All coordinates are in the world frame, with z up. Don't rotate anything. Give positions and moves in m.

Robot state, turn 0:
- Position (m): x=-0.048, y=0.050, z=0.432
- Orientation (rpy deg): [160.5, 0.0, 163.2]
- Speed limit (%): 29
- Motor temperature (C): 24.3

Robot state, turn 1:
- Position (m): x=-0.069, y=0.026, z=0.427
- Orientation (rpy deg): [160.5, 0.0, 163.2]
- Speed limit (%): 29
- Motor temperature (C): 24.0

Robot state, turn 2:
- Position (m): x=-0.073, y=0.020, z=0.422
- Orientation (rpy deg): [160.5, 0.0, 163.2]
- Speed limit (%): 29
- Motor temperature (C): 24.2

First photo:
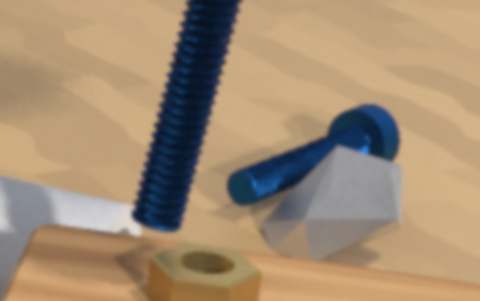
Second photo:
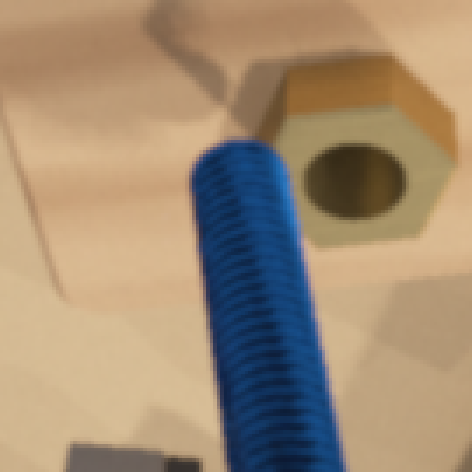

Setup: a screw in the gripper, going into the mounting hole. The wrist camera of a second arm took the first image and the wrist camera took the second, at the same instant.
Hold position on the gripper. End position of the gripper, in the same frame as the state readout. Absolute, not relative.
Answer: x=-0.073, y=0.020, z=0.422
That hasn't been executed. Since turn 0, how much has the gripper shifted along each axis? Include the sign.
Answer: x=-0.025, y=-0.030, z=-0.010
